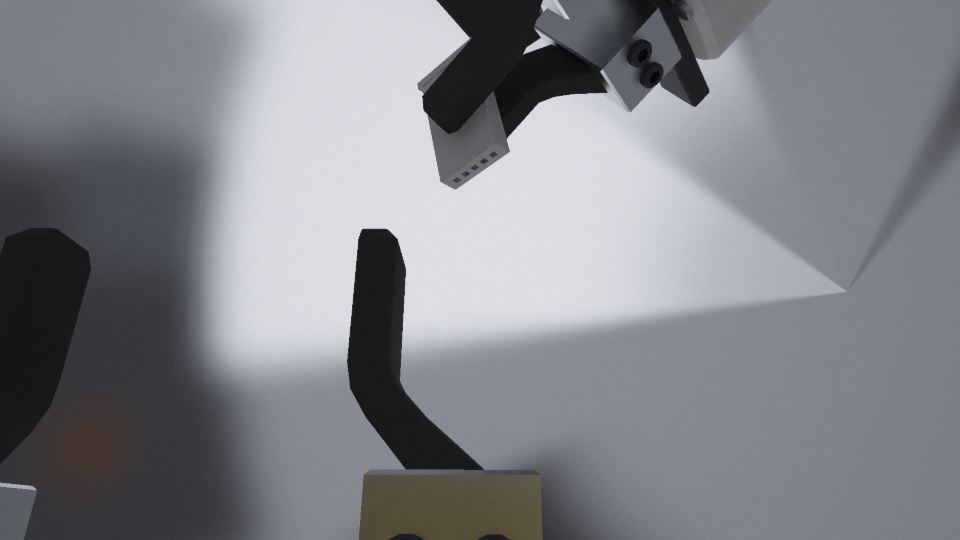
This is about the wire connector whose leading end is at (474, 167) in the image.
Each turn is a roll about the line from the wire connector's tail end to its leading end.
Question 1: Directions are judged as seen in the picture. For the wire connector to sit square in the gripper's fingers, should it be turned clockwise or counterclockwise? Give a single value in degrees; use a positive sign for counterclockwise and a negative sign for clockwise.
-7
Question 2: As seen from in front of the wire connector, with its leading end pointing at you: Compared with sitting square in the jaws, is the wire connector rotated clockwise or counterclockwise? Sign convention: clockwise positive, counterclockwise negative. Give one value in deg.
-7
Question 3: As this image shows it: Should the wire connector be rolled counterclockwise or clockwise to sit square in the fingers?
Clockwise
